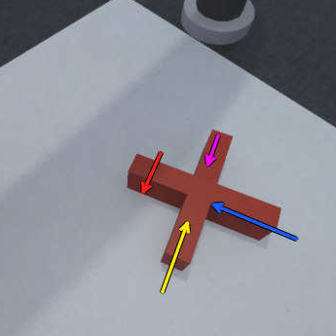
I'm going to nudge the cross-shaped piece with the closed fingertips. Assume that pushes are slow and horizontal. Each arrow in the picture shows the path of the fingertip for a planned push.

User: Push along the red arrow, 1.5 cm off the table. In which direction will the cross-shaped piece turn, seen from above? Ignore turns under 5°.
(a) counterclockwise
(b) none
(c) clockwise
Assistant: a
